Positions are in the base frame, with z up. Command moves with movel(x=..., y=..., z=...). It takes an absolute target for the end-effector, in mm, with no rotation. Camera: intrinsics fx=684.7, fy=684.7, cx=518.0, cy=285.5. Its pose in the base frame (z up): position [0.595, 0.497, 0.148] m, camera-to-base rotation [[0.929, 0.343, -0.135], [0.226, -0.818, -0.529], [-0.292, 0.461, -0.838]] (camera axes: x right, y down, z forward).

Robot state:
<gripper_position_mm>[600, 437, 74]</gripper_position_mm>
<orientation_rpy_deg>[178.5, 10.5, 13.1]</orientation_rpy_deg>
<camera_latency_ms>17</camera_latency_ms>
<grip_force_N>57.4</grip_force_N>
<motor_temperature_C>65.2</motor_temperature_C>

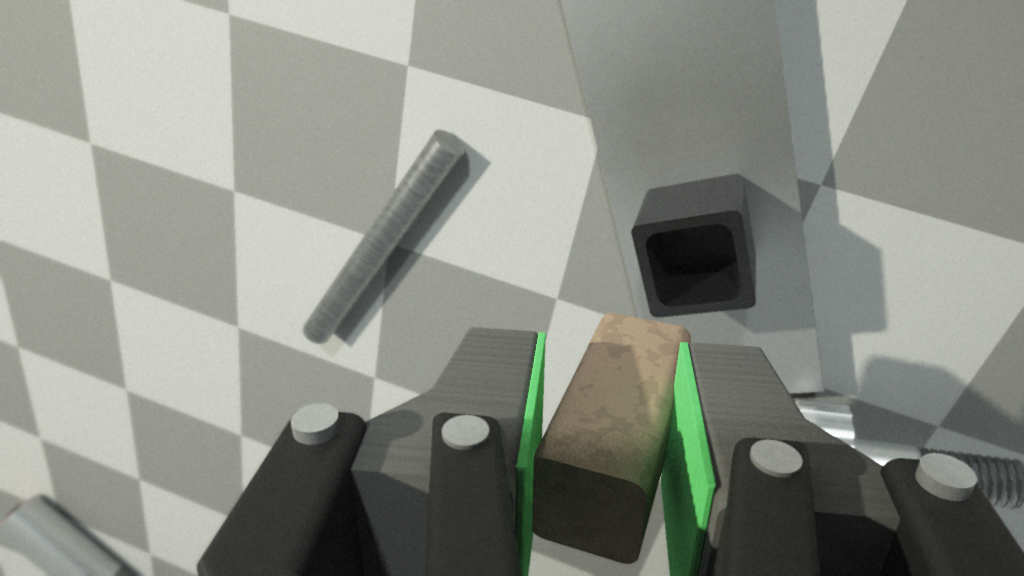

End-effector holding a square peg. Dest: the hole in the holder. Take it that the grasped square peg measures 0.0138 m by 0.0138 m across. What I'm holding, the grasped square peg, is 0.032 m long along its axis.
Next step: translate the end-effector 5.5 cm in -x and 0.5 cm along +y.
movel(x=545, y=442, z=74)

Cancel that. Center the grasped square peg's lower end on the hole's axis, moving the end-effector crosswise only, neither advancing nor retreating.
movel(x=604, y=444, z=74)
